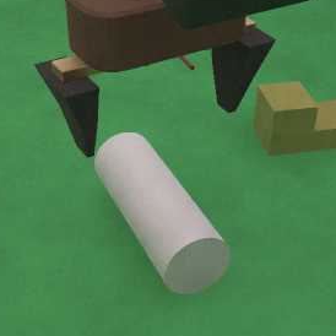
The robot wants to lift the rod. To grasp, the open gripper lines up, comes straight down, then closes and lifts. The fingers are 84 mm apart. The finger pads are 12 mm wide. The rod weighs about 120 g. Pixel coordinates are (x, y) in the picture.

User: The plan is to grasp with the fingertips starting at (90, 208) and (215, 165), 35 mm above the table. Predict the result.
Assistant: It slips out of the fingers as they lift.
